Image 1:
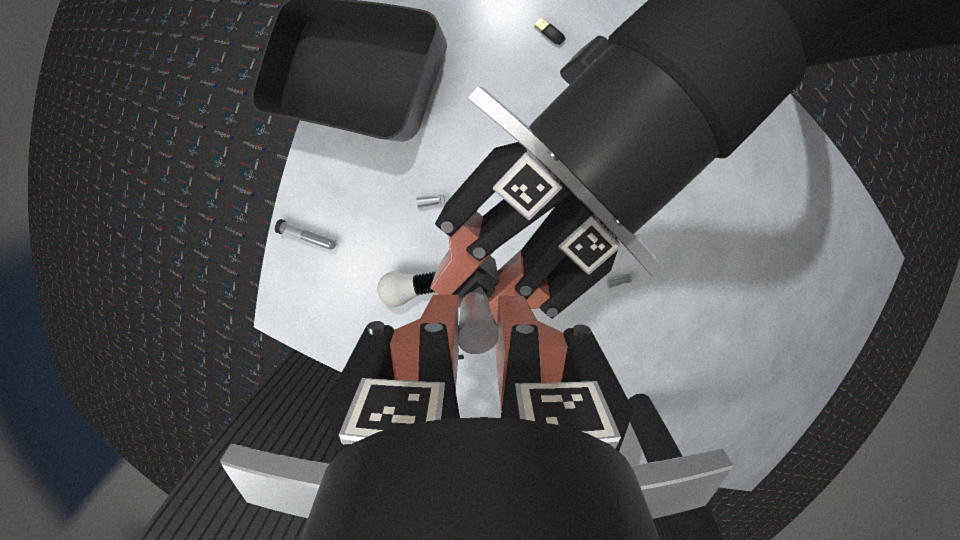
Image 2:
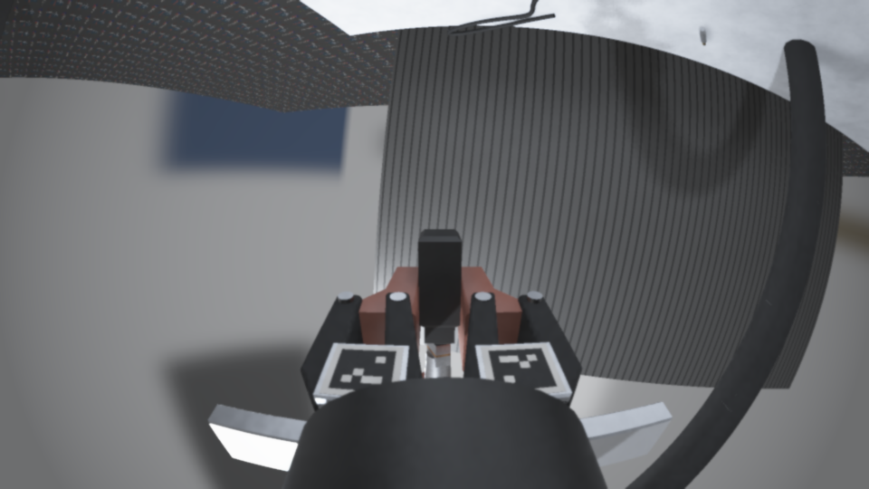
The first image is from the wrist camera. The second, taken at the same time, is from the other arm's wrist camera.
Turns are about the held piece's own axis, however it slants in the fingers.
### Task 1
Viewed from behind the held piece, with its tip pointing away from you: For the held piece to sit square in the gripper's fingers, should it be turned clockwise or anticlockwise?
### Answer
clockwise
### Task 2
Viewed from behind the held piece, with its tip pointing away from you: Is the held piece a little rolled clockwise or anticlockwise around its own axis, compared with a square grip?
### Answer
anticlockwise
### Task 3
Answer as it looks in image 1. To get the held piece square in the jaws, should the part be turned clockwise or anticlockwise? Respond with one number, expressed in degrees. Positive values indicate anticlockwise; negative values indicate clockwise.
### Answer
-31
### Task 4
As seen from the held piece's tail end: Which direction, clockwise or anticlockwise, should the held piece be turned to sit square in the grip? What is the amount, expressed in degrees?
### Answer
clockwise, 31°
